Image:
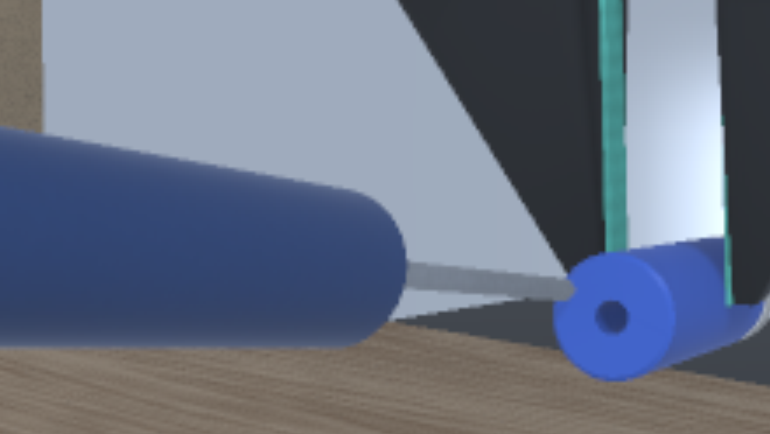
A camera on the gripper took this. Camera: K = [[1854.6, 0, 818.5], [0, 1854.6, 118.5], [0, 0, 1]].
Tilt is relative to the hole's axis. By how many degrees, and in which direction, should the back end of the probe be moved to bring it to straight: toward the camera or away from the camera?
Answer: 2°, away from the camera

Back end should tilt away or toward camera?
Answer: away

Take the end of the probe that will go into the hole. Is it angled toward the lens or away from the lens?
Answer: Away from the lens

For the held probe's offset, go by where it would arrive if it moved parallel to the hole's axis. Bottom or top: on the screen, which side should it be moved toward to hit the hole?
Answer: bottom

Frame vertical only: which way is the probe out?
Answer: Toward the top

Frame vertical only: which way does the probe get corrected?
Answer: Toward the bottom

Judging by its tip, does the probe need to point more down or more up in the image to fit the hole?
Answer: up

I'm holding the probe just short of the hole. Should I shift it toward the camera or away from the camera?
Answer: I should shift it toward the camera.

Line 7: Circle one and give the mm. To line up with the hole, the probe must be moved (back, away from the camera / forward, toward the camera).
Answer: Forward, toward the camera, 2 mm

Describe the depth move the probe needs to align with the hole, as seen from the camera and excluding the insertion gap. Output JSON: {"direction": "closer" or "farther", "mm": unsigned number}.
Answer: {"direction": "closer", "mm": 2}
